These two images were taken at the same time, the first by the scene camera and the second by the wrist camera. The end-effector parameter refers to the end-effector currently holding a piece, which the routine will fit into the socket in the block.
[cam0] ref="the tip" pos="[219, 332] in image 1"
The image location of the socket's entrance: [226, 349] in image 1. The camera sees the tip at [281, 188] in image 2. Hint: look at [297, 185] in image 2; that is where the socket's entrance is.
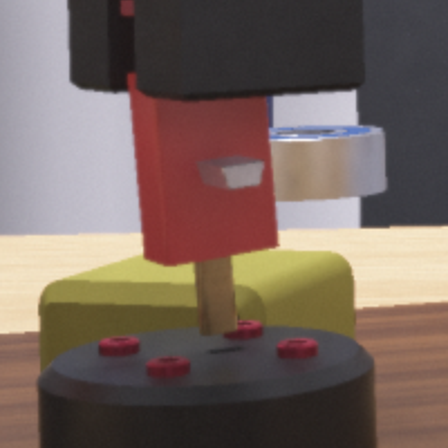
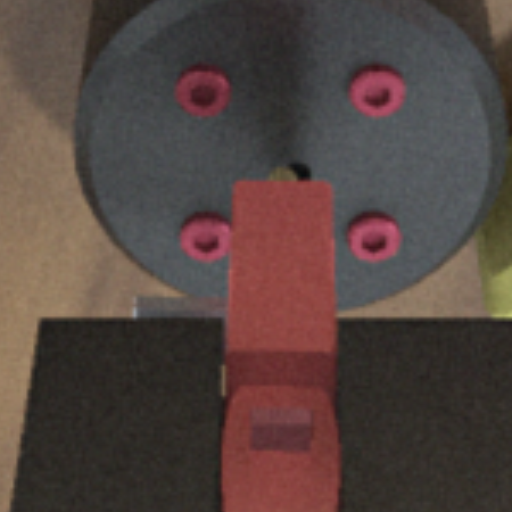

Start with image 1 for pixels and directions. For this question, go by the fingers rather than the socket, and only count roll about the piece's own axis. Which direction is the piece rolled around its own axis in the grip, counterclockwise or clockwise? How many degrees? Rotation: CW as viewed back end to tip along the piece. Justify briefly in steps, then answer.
Across its tip, its midline runs from [200, 335] to [236, 328]
Square in the fingers, that would run from [201, 335] to [236, 328]
So it's rolled about 1° clockwise
=> clockwise, 1°
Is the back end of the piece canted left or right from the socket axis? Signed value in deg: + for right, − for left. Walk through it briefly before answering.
Tip at [219, 332]
20 mm back along its center line: [202, 146]
If it were straight, that would be at [213, 144]
The difference has a component of 11.3 px left
At about 9.48 px/mm, that's 11.3 / 9.48 = 1.2 mm
Its back end leans asin(1.2 / 20) = 3° that way, so its tip points right
=> -3
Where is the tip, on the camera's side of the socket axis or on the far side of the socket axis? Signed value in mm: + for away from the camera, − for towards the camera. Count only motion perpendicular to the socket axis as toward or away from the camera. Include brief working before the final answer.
Image 1: tip at [219, 332], socket at [226, 349]
Image 2: tip at [281, 188], socket at [297, 185]
Let g be the gap along the axis, d the offset away from image 1's camera, and s the offset to the right in image 1
s ≈ -0.8 mm
In image 1 it looks 1.9 mm out along the axis: 0.98 g + 0.19 d = 1.9
In image 2 it looks -1.2 mm across the axis (right is positive): 0.91 d - 0.41 s = -1.2
Solving: g = 2.3 mm, d = -1.7 mm
=> -1.7
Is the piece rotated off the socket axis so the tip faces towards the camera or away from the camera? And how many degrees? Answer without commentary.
away, 2°
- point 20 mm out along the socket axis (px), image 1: [221, 164]
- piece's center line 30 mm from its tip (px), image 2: [279, 443]
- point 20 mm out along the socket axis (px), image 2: [299, 355]
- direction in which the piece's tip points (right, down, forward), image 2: [0.00, -0.39, 0.92]
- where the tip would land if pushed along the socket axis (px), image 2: [281, 171]
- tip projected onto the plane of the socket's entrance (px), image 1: [219, 353]
